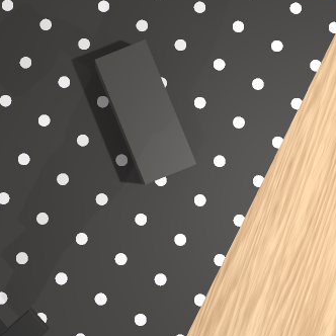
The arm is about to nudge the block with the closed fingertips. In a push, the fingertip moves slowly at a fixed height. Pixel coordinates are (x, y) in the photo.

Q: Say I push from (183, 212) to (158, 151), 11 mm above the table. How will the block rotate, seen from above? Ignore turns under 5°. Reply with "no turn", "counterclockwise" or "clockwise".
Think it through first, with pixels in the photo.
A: In the photo, it goes mostly up.
The center of mass is at (143, 113).
The push's line passes through the center of mass.
Pushing up, through the center of mass, slides it with almost no turn.
Answer: no turn
